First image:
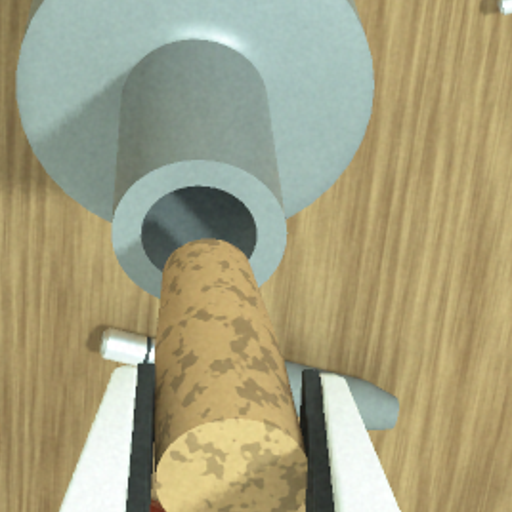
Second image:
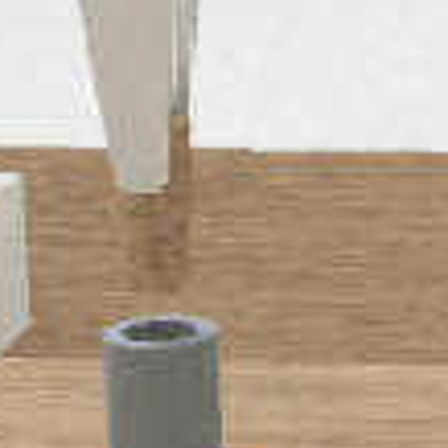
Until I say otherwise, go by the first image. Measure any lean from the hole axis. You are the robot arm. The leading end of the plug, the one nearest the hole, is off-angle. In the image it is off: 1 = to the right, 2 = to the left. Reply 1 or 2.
2

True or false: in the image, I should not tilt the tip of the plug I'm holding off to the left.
True

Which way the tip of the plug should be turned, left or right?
It should be turned to the right.

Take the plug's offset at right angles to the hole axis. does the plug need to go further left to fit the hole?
yes
